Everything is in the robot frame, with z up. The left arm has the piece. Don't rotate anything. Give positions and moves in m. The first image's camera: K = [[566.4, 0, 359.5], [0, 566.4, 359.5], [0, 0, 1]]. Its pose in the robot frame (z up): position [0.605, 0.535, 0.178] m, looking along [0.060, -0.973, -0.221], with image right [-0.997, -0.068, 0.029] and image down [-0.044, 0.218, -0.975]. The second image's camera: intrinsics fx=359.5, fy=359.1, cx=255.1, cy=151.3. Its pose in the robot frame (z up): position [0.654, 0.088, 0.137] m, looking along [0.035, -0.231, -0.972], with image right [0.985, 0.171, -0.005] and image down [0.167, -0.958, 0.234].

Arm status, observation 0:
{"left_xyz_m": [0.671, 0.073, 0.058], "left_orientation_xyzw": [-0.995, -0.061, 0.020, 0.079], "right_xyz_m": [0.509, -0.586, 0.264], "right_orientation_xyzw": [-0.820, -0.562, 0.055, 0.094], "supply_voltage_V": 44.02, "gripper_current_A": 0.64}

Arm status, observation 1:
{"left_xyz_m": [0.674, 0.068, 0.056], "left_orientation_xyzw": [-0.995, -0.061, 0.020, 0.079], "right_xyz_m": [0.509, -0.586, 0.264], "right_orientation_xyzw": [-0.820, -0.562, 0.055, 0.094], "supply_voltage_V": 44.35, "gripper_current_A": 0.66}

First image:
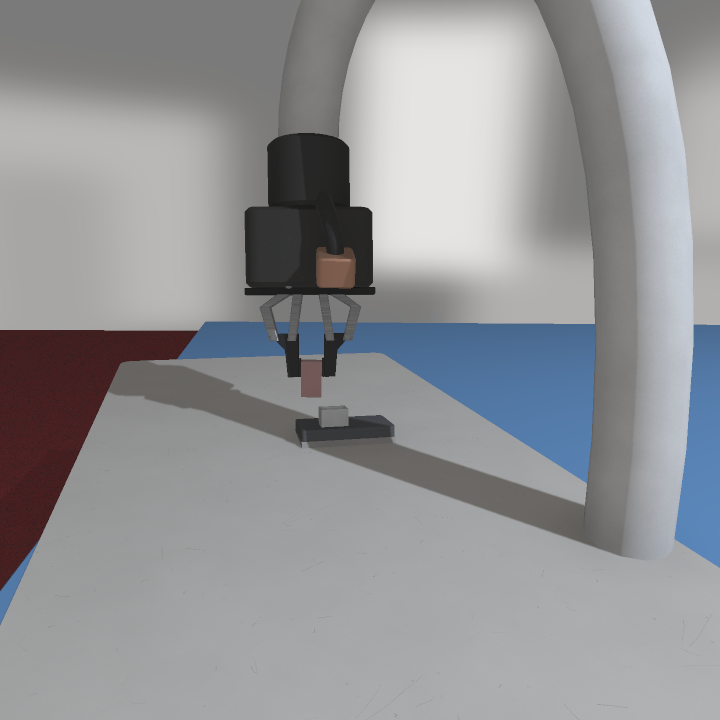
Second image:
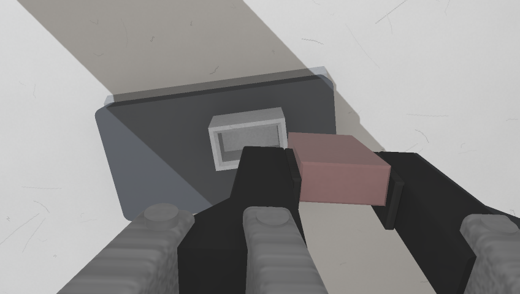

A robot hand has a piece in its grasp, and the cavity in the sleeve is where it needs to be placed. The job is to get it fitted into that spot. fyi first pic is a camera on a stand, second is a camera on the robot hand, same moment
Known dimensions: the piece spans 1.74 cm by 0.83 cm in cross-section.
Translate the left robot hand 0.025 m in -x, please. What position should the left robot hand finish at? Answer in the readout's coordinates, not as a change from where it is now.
[0.649, 0.068, 0.056]
